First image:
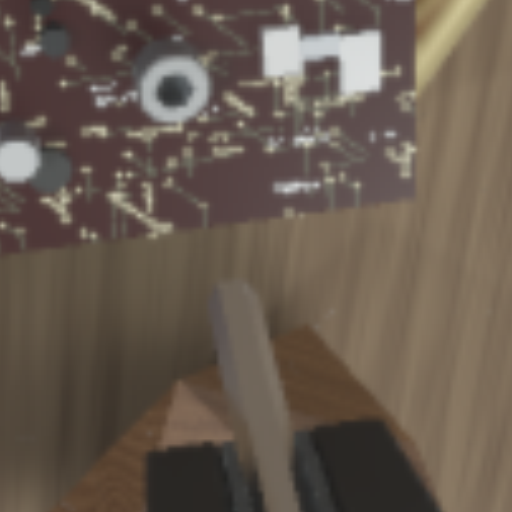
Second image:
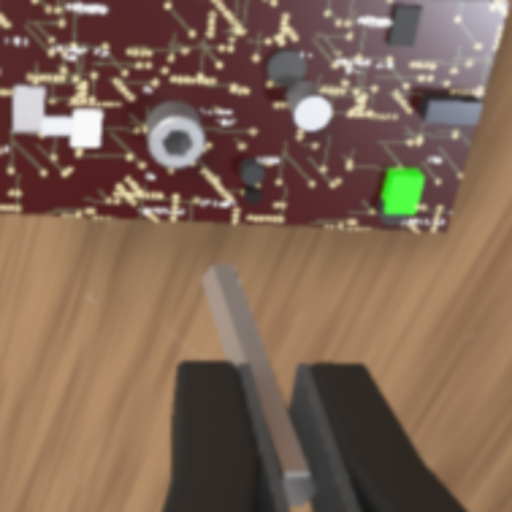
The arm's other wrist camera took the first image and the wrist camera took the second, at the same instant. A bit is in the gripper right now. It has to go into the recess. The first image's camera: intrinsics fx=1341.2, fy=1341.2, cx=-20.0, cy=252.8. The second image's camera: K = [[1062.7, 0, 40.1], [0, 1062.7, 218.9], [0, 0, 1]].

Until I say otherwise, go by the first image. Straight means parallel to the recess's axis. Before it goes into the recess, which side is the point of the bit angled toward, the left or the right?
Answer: It's angled toward the right.

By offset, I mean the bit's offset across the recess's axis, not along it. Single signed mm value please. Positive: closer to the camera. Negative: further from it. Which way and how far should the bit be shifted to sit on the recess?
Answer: 3.2

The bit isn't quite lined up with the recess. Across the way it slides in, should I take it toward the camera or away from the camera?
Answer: toward

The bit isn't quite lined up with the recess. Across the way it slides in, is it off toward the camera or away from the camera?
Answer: away
